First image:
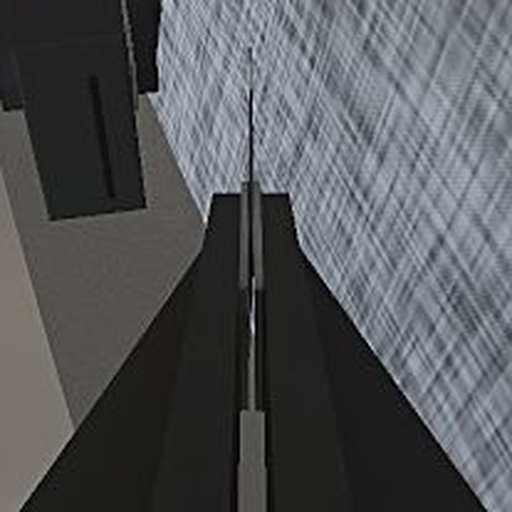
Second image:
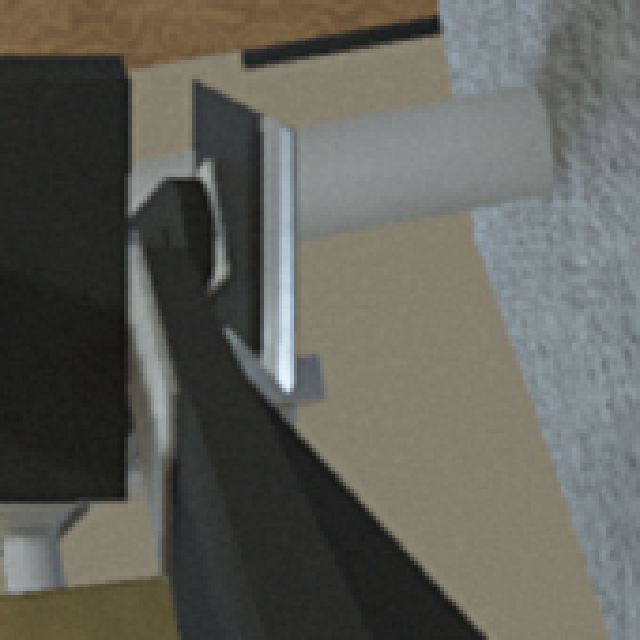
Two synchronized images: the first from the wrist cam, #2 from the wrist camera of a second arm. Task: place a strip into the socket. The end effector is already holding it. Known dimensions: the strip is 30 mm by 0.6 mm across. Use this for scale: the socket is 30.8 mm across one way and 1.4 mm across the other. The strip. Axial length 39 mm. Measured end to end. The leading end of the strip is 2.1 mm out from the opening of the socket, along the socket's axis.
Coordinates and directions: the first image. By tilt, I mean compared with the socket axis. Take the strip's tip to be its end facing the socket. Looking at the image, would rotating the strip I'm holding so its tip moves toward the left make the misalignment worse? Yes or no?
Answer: No
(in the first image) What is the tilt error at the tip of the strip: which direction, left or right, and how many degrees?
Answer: Right, 10°
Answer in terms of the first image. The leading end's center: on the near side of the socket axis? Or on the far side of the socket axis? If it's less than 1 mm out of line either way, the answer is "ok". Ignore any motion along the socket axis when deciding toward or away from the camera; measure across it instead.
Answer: near side
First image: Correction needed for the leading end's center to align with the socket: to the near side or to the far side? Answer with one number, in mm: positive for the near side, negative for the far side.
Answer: -2
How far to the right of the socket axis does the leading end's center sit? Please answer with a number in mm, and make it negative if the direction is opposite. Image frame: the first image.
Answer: 26
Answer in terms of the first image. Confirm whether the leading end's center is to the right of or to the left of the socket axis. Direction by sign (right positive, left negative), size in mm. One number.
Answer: 26
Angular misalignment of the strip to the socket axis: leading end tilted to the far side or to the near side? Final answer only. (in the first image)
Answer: far side
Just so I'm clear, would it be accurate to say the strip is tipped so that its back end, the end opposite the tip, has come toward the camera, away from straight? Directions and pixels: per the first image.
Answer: Yes
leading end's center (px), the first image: (249, 115)
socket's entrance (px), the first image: (103, 142)
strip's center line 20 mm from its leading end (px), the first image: (250, 202)
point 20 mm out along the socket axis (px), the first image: (113, 231)
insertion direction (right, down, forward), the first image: [-0.16, -0.66, 0.73]
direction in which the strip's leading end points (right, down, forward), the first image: [0.02, -0.66, 0.75]
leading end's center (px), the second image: (294, 265)
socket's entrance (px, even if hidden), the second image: (62, 238)
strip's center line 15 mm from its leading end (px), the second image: (251, 232)
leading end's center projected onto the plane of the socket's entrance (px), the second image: (298, 271)
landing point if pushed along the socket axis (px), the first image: (247, 106)
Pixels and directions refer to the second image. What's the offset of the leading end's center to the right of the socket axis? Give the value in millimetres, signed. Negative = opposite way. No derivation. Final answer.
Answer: 23
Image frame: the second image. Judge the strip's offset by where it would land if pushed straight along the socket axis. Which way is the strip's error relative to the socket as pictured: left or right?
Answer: Right
